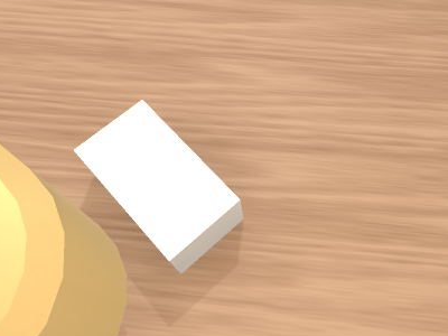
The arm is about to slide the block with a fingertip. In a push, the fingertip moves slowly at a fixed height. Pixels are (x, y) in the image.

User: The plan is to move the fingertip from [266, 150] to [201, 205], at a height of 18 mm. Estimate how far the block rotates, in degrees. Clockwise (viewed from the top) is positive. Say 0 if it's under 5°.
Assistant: 23
